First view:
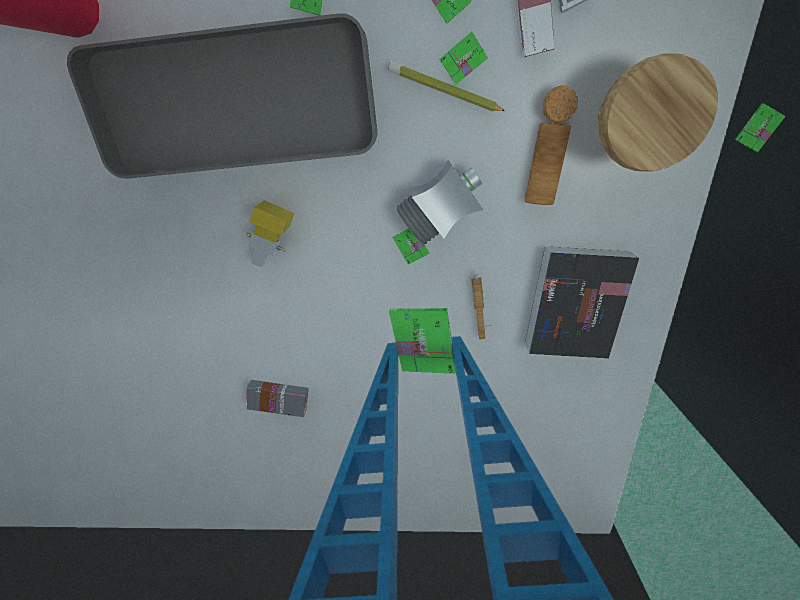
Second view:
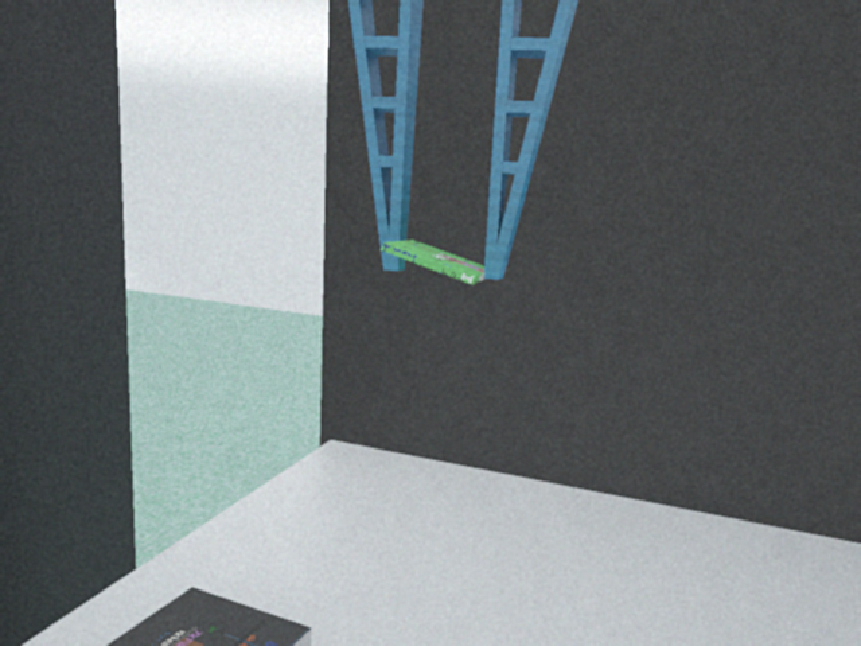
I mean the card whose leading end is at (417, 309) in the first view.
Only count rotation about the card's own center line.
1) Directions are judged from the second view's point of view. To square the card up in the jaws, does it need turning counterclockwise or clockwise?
counterclockwise

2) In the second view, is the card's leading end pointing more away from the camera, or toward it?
toward

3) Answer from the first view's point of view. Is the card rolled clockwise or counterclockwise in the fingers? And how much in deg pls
clockwise, 15.8°

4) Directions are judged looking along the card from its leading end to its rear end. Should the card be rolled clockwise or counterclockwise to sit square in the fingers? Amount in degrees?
counterclockwise, 15.8°

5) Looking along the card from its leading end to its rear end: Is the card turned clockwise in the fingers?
yes

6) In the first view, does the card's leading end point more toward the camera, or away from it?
toward
